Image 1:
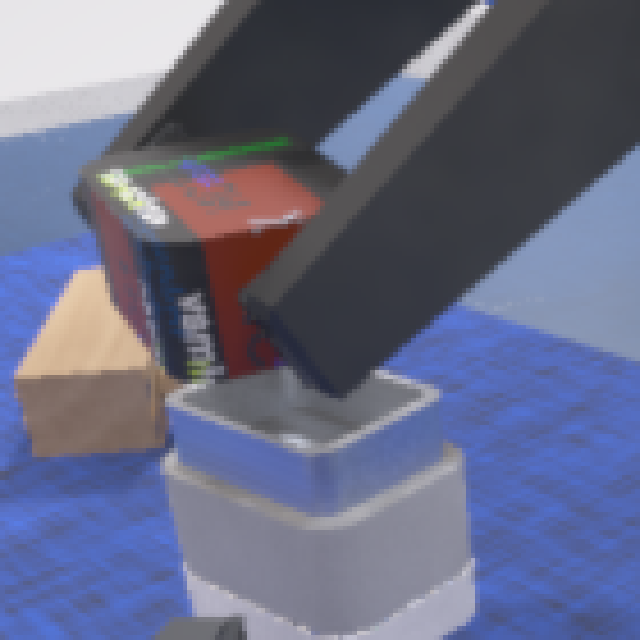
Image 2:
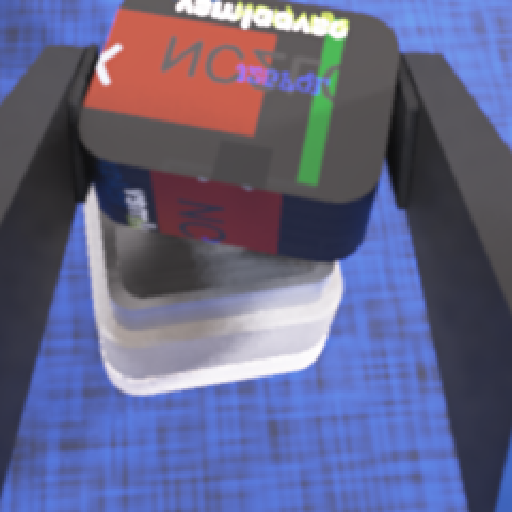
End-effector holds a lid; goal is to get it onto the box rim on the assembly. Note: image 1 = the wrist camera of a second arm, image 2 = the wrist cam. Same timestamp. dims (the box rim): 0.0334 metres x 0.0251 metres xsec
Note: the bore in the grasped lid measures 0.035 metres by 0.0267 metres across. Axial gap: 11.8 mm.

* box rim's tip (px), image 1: (301, 396)
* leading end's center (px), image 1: (245, 313)
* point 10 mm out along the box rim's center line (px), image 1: (290, 324)
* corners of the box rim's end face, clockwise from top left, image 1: (153, 399), (288, 343), (451, 392), (316, 459)
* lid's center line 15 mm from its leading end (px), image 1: (224, 197)
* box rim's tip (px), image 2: (213, 217)
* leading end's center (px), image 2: (243, 153)
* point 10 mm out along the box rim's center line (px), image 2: (216, 186)
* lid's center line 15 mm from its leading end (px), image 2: (244, 92)
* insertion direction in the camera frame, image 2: [-0.07, 0.51, 0.86]
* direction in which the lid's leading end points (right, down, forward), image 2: [-0.02, 0.54, 0.84]
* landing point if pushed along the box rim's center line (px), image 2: (238, 191)
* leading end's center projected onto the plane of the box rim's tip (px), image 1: (259, 398)
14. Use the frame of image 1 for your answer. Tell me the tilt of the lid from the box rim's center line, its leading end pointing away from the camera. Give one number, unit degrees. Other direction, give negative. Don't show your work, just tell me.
3
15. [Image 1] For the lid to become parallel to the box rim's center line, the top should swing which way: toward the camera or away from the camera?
away
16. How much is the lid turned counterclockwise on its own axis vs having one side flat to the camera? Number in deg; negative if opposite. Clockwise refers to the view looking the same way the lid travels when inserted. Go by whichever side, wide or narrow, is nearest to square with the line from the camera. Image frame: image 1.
15
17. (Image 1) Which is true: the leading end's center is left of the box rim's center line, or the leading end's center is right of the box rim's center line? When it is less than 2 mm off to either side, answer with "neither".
left
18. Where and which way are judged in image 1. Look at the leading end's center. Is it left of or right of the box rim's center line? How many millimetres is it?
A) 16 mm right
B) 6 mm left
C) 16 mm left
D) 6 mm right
B
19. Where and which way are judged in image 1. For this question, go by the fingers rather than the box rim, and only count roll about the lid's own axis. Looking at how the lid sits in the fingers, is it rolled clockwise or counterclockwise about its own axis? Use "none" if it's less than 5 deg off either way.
clockwise
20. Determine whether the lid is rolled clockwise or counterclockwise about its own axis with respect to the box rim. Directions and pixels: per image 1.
clockwise
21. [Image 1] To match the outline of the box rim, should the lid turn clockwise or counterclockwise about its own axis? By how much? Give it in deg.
counterclockwise, 22 deg
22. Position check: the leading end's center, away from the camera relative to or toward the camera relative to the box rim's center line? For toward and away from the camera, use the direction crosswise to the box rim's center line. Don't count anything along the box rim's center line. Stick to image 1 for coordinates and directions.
away
